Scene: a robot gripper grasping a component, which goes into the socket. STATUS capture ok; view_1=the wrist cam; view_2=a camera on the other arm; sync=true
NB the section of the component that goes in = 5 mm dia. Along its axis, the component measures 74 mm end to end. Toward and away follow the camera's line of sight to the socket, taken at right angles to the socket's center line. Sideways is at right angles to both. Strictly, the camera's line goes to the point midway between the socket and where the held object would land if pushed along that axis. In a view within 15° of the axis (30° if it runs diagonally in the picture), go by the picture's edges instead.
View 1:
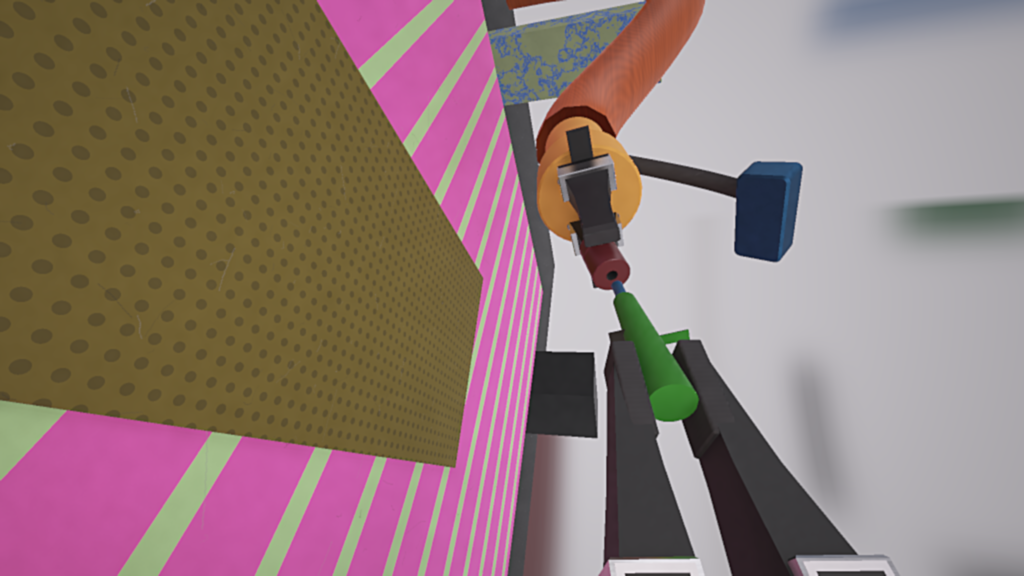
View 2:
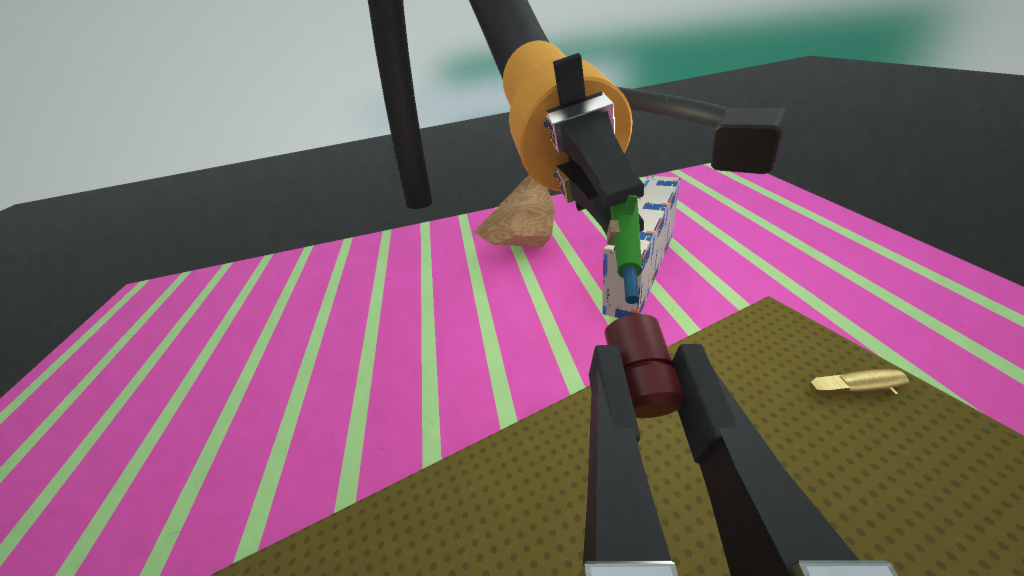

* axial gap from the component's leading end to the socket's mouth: 12.6 mm
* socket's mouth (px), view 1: (612, 275)
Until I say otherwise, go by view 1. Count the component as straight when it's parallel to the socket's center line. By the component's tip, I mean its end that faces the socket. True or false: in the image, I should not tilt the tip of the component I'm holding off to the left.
False
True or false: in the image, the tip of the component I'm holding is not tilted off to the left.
True
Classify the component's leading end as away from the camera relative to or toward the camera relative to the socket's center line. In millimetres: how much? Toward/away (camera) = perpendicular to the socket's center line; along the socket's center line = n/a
toward, 4.3 mm
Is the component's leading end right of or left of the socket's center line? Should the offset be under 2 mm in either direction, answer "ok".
ok
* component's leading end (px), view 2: (632, 299)
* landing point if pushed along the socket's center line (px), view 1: (608, 269)
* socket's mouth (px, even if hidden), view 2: (630, 327)
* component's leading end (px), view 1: (616, 285)
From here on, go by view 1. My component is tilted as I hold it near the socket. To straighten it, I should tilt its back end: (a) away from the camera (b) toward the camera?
a
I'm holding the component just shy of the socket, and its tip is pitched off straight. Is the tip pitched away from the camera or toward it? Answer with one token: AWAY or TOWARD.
AWAY
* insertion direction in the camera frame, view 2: [0.06, 0.80, -0.60]
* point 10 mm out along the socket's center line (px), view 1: (618, 287)
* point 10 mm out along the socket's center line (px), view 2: (623, 304)
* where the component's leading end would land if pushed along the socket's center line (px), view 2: (641, 329)
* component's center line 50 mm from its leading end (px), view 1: (648, 352)
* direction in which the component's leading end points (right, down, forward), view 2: [-0.14, 0.74, -0.66]
